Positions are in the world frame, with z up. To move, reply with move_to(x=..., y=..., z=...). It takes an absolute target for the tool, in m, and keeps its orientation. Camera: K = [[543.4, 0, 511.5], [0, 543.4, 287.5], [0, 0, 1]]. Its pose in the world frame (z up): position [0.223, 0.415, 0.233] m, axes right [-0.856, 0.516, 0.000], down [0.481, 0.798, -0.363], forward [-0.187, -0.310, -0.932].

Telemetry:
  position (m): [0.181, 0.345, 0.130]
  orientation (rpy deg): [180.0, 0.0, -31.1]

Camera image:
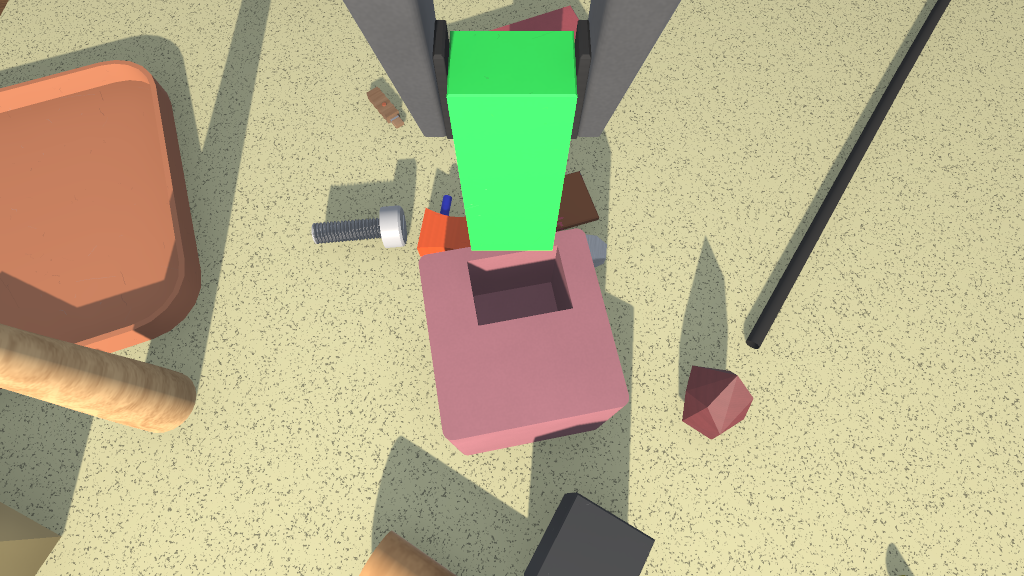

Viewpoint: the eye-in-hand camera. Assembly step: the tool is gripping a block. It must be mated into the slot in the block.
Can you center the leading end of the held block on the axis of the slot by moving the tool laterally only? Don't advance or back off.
move_to(x=0.185, y=0.357, z=0.130)

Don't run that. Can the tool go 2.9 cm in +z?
move_to(x=0.181, y=0.345, z=0.159)
